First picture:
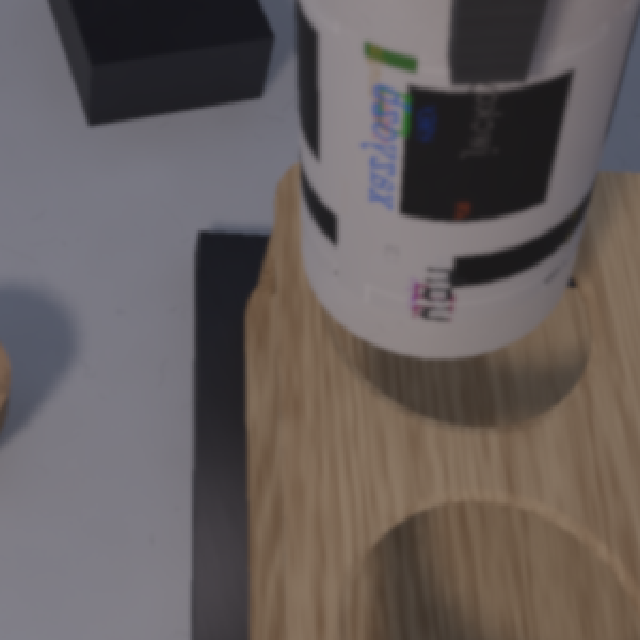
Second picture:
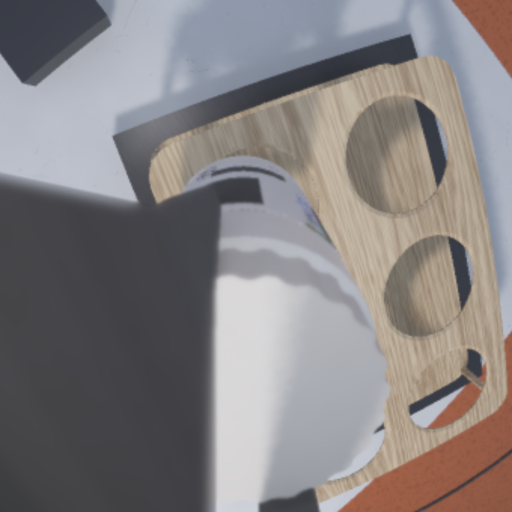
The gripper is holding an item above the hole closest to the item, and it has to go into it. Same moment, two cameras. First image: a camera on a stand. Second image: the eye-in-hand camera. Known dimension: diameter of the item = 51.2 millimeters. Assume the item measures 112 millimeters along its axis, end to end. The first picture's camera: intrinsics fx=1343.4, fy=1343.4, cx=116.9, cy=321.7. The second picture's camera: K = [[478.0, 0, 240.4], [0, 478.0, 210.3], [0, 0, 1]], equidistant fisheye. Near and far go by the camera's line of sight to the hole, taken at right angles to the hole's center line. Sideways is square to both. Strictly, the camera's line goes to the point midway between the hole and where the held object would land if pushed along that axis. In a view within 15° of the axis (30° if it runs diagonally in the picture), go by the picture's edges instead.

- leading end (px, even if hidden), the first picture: x=434, y=251
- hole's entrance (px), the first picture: x=461, y=308
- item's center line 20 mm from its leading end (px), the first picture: x=441, y=188
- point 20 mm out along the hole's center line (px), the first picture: x=489, y=252
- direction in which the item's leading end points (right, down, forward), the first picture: [0.13, 0.54, 0.83]
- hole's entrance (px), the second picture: x=258, y=211
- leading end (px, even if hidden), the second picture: x=242, y=221
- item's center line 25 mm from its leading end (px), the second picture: x=242, y=242
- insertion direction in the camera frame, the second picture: [-0.17, -0.19, 0.97]
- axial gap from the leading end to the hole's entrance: 15.3 mm
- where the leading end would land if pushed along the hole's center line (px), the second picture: x=236, y=213
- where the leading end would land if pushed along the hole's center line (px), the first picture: x=415, y=294
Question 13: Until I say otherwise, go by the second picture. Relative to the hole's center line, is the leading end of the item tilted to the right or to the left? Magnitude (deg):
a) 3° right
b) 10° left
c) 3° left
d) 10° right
d
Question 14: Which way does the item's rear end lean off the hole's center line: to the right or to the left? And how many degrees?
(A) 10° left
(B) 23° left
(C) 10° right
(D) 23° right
A
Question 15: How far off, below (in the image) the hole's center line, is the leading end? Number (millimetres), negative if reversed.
0.5
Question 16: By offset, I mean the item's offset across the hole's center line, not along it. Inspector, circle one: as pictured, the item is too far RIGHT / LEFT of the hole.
Left
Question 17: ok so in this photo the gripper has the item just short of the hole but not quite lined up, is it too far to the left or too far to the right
too far to the left
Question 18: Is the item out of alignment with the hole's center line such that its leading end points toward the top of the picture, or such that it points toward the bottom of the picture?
up
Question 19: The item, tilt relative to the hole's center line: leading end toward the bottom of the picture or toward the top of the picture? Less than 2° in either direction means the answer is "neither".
up
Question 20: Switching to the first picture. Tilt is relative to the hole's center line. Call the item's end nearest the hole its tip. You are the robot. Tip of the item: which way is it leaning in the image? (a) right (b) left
a
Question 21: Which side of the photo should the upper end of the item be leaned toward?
The right.
